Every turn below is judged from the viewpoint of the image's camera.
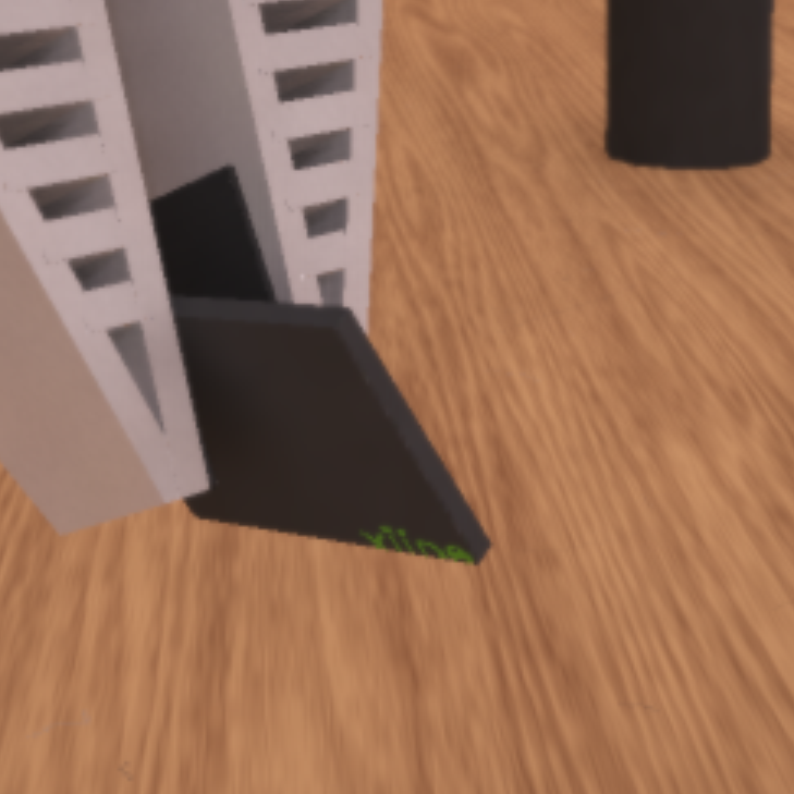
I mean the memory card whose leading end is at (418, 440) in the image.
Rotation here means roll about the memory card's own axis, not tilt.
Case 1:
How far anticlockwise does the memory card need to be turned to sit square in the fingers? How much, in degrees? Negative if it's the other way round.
-31
